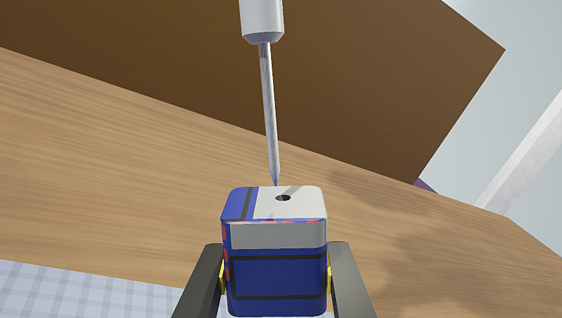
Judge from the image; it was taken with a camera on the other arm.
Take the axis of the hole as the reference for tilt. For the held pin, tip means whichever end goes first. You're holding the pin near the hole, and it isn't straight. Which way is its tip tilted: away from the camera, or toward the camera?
toward
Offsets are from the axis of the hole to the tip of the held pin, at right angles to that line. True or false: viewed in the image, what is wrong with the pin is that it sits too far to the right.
False
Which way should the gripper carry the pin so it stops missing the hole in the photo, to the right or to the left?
It should carry it to the right.
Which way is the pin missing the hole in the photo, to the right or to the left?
It's missing it to the left.
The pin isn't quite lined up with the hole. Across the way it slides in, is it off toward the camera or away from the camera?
toward
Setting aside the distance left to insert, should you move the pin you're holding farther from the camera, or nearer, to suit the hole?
Farther
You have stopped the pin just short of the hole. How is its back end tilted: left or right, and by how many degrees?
Left, 3°
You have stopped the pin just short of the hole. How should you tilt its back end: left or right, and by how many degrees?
Right, 3°
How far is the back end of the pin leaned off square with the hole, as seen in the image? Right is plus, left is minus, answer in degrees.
-3°
